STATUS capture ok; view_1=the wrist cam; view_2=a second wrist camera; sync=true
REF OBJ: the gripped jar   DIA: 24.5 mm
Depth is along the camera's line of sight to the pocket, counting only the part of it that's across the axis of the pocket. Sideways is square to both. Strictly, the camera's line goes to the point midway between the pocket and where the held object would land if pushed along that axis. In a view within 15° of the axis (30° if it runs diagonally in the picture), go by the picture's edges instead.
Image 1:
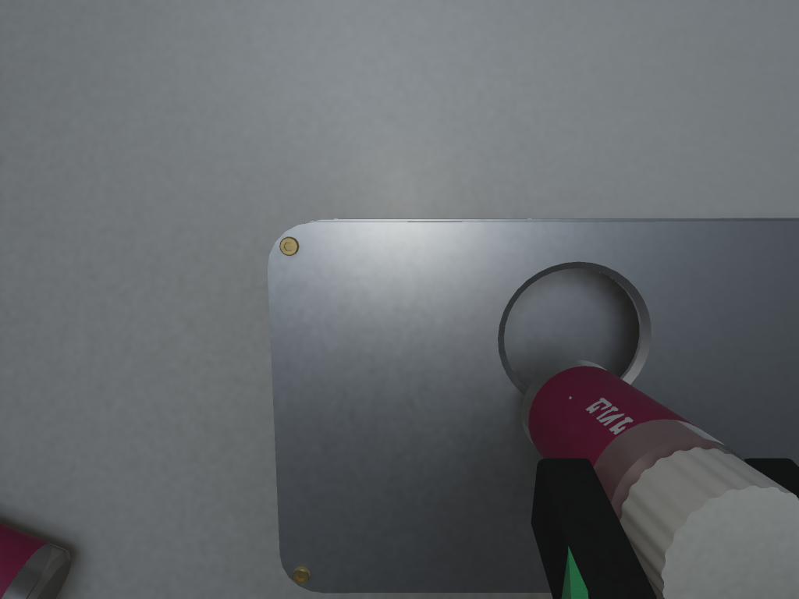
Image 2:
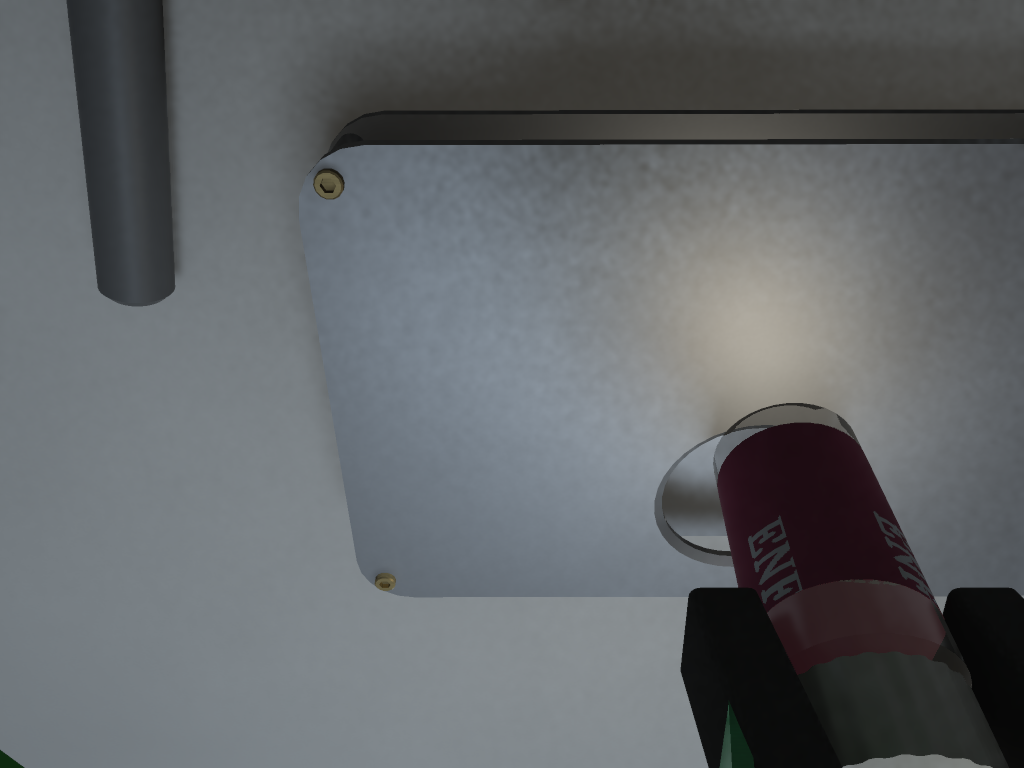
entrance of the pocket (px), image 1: [574, 338]
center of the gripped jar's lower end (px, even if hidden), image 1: [569, 407]
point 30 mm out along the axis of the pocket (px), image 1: [622, 376]
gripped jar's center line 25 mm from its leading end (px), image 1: [617, 451]
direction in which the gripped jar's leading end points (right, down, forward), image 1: [-0.09, -0.16, 0.98]
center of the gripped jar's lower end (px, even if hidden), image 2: [781, 451]
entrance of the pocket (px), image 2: [749, 500]
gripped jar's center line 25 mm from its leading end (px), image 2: [817, 557]
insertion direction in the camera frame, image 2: [0.00, -0.55, 0.83]
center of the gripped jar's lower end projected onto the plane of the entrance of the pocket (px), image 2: [774, 436]
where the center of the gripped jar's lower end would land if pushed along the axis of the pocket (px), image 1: [563, 400]
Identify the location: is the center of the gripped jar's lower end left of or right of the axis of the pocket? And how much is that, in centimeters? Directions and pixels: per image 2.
0.90 cm right
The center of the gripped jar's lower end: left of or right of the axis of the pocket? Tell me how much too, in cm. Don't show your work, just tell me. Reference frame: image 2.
0.90 cm right
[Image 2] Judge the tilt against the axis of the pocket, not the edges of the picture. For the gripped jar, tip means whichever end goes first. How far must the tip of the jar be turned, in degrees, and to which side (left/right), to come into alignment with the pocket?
5 degrees, left
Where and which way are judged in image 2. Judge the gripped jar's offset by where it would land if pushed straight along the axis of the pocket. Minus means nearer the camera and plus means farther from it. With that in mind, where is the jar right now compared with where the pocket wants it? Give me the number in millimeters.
-13.2 mm
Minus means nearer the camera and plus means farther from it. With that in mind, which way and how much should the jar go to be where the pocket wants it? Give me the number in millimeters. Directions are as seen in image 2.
+13.2 mm
